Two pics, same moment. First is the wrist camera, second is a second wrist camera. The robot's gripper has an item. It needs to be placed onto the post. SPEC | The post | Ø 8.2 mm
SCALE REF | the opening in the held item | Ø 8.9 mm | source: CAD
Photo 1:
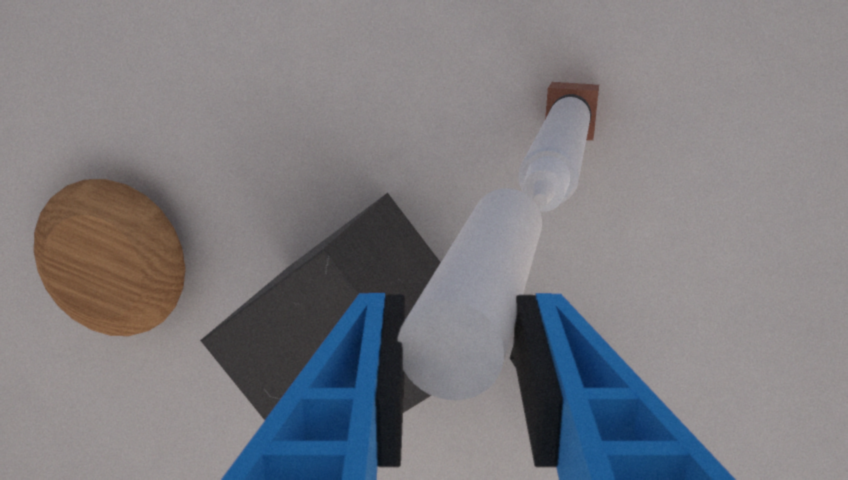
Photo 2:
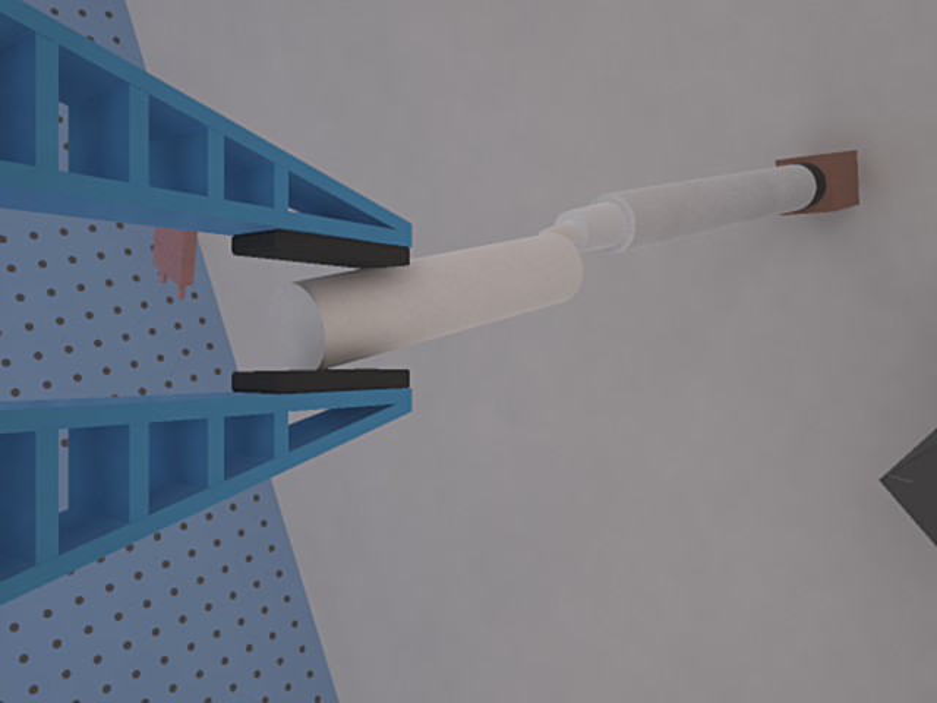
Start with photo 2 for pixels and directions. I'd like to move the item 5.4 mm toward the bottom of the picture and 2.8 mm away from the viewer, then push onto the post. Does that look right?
Not yet. That move goes the wrong way. Move the item 5.4 mm toward the top of the picture and 2.8 mm away from the viewer. Then slide it straight on.
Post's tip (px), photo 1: [539, 201]
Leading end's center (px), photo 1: [507, 221]
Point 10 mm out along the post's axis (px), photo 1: [534, 216]
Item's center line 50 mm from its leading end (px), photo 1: [453, 342]
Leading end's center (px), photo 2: [555, 267]
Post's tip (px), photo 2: [543, 237]
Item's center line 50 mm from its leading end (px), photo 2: [311, 325]
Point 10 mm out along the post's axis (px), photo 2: [505, 245]
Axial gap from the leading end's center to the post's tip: 2.1 mm
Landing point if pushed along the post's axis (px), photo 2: [563, 266]
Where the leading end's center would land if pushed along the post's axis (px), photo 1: [508, 218]

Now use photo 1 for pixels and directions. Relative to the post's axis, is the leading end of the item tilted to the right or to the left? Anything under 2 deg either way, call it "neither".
neither
